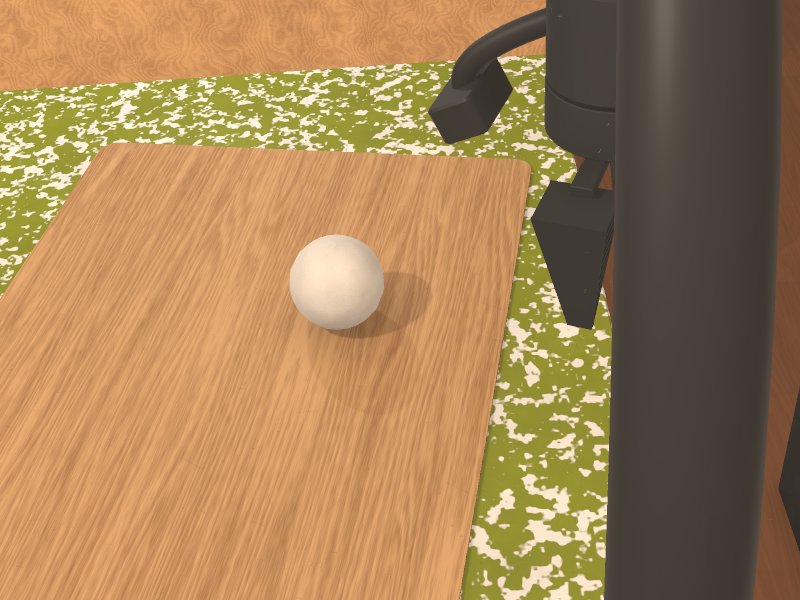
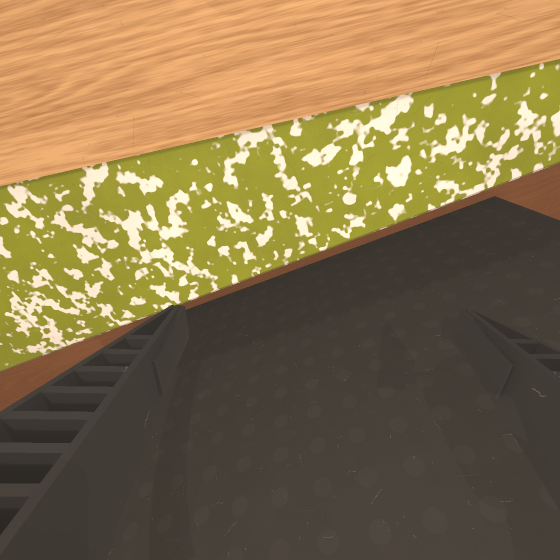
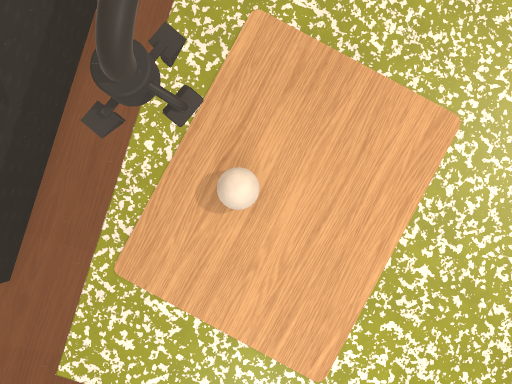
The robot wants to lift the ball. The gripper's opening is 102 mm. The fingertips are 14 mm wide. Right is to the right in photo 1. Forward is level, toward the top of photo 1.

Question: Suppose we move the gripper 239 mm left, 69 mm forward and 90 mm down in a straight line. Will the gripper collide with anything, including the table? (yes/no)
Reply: yes
